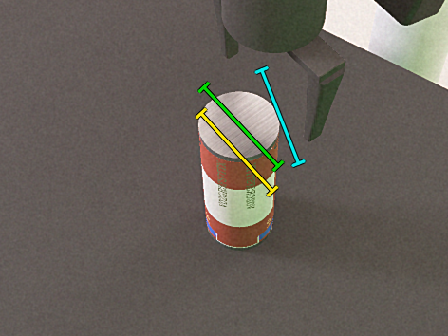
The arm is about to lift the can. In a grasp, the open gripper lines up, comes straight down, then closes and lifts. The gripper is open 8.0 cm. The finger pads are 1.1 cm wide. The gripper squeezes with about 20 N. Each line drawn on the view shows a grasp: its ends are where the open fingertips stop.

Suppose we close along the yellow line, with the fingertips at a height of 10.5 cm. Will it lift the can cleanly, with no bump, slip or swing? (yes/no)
yes
